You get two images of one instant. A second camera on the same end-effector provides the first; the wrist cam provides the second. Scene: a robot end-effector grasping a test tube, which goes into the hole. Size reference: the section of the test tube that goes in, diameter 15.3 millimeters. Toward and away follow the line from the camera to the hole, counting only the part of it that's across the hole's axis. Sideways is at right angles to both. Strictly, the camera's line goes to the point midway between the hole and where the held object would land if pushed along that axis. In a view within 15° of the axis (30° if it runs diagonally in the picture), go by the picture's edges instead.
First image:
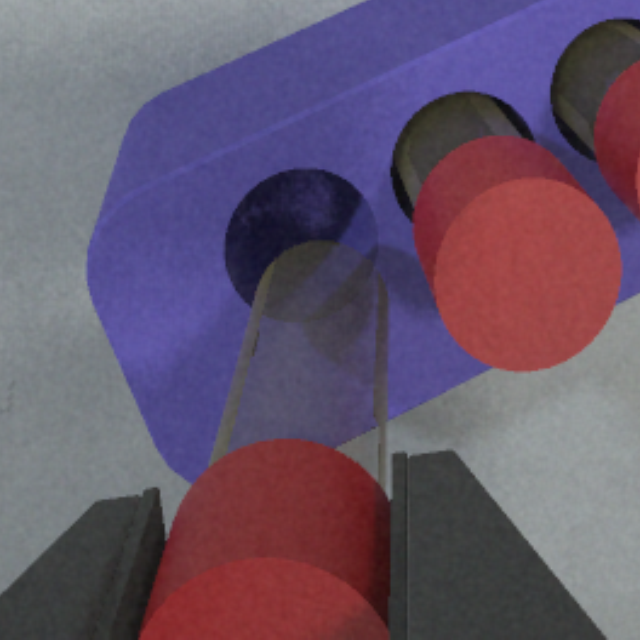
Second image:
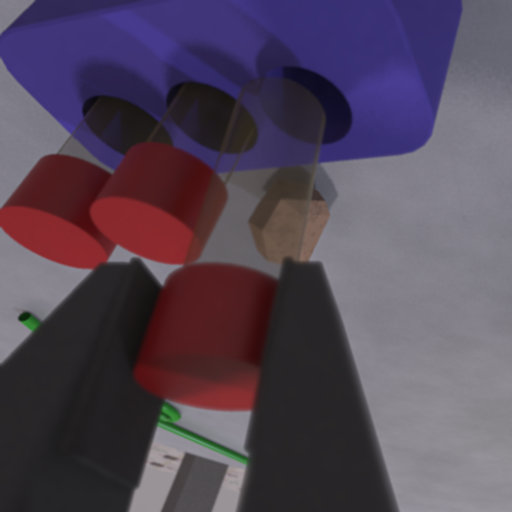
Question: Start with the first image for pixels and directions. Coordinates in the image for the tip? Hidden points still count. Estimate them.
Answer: (322, 303)

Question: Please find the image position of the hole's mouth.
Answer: (301, 245)

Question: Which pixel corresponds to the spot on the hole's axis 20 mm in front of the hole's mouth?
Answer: (313, 325)

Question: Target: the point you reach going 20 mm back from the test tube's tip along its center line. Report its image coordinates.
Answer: (308, 403)

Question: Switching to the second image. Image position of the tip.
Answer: (282, 109)

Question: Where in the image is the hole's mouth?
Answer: (305, 108)

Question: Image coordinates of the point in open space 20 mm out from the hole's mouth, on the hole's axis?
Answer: (272, 181)

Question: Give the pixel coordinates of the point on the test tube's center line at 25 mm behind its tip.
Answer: (256, 214)

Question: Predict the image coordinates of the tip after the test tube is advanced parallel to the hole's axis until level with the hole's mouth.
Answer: (293, 87)

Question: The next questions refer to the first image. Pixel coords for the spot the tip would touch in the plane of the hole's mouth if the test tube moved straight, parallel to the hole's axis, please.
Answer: (318, 279)

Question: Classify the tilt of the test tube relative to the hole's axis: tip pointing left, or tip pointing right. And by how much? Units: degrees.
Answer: 8° right

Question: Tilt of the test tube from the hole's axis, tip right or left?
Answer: right

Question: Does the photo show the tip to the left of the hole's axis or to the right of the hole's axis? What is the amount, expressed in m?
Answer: 0.001 m right

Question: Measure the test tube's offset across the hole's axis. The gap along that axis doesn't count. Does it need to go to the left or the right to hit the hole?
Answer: left

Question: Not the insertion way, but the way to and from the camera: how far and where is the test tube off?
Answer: 4 mm too far from the camera

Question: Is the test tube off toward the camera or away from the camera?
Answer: away from the camera

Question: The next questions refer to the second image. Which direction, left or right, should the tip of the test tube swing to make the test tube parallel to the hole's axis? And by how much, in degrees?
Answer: 7° right
